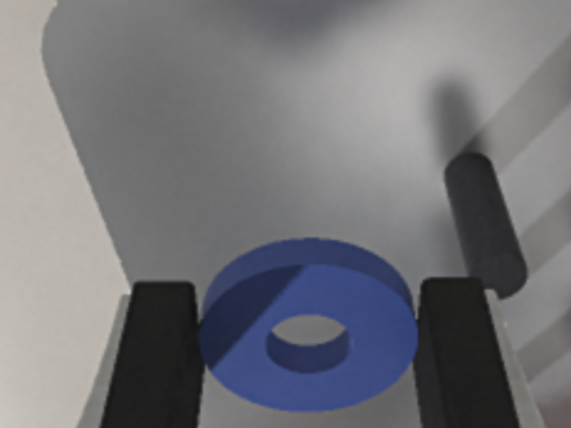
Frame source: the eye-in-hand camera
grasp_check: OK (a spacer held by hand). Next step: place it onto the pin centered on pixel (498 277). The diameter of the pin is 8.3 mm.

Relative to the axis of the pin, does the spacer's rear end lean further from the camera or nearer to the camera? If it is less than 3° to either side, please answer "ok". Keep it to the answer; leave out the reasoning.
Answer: further
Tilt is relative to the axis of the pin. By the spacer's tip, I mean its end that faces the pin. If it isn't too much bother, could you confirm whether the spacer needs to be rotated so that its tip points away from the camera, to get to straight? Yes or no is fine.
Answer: Yes
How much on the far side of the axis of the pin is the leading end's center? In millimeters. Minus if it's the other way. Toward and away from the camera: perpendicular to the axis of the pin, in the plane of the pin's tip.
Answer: -16.6
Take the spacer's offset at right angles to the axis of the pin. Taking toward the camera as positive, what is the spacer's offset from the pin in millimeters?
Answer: 16.6 mm
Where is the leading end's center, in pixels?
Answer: (308, 316)
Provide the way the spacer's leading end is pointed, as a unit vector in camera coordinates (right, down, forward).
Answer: [-0.02, -0.72, 0.70]
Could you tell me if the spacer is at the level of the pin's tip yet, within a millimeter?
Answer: no
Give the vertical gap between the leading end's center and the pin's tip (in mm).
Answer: 20.9 mm
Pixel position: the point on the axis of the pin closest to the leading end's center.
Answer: (528, 385)
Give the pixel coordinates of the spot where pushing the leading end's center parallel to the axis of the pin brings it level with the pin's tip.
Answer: (306, 211)
